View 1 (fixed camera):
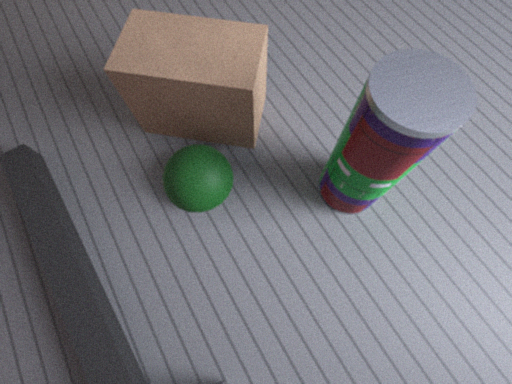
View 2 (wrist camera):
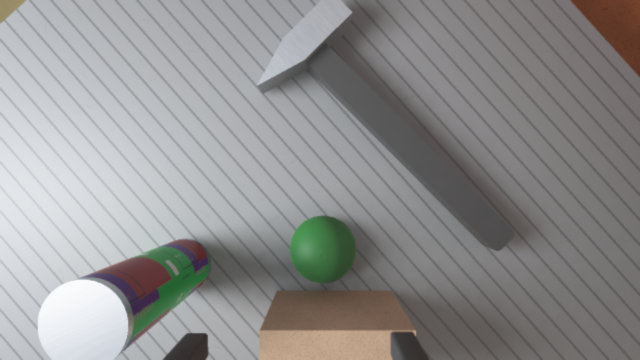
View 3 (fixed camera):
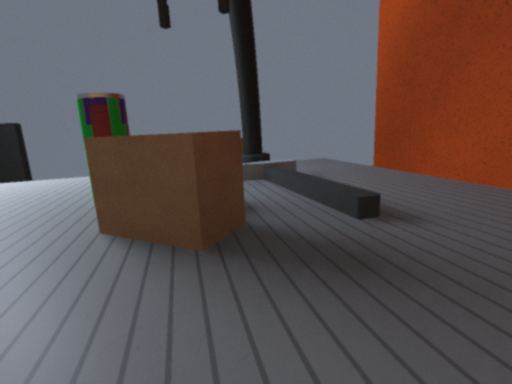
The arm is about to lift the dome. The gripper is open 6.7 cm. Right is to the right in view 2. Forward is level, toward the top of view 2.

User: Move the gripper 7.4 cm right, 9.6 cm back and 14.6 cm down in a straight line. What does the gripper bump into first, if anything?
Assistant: The box
